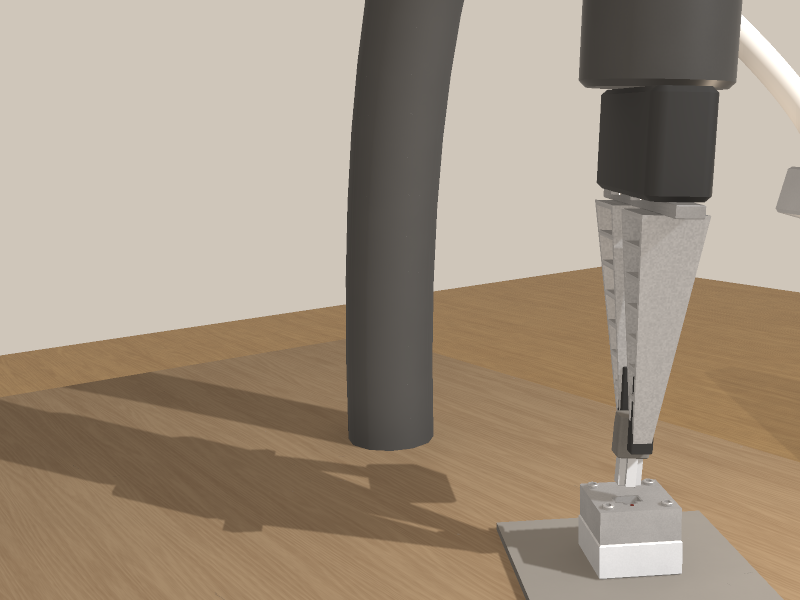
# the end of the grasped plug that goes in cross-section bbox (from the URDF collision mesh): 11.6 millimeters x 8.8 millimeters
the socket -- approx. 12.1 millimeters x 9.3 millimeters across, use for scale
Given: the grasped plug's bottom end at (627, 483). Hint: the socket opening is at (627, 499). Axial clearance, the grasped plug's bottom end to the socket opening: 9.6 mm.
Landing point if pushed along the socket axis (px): (627, 501)
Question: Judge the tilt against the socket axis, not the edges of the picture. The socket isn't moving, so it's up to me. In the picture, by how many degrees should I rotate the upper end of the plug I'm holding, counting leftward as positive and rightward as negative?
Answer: 5°
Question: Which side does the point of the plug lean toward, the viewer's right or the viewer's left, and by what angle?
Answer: The viewer's left, 5°
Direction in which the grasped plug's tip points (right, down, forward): [-0.05, 0.98, 0.18]
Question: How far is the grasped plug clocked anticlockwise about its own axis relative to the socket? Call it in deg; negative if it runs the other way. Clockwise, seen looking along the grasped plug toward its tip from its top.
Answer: -1
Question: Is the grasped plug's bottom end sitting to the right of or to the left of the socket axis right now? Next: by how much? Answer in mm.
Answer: 0 mm
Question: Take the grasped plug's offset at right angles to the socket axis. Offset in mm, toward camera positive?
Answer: 3 mm
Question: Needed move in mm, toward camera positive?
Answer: -3 mm
